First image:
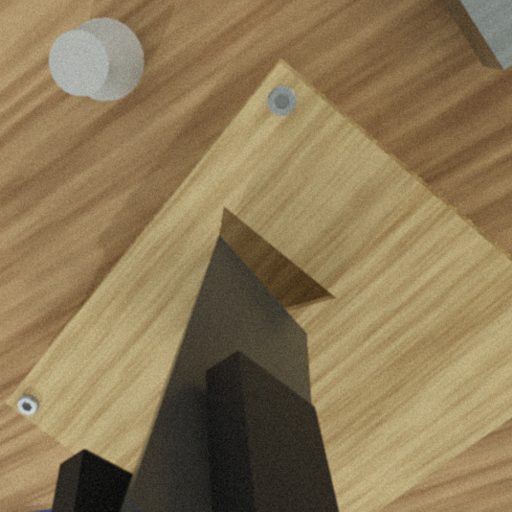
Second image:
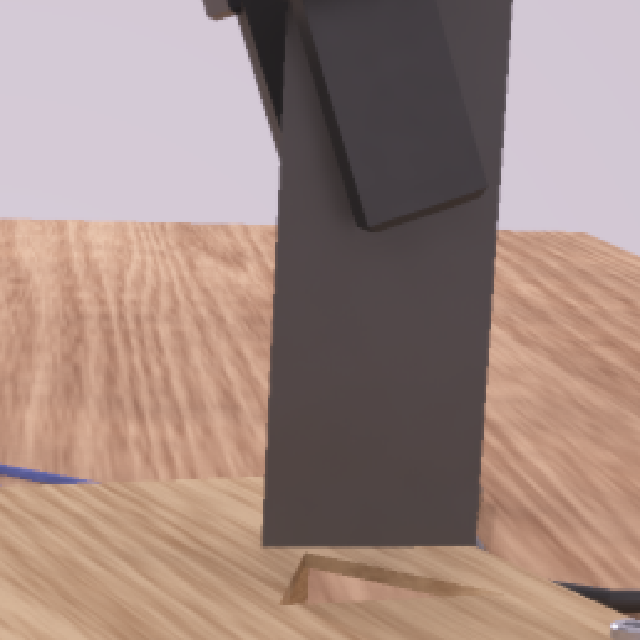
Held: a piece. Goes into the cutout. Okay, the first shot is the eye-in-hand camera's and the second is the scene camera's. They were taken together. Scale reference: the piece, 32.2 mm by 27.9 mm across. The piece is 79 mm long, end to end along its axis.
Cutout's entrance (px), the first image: (253, 281)
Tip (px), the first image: (233, 306)
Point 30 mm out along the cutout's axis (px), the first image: (244, 343)
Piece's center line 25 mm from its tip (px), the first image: (222, 362)
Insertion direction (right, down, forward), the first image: [0.18, -0.36, 0.92]
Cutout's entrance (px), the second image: (361, 582)
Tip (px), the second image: (352, 533)
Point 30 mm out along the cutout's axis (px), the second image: (373, 383)
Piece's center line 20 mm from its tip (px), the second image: (359, 401)
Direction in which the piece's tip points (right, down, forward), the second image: [-0.02, 0.98, 0.22]
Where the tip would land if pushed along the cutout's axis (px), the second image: (350, 573)
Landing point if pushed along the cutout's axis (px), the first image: (235, 295)

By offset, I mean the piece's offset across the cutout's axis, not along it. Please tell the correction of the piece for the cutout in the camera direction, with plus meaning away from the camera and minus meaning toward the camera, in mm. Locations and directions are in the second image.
-5.4 mm

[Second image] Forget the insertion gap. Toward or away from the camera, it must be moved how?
Toward the camera

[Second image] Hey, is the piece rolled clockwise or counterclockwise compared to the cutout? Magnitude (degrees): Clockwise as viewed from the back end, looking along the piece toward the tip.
10 degrees clockwise
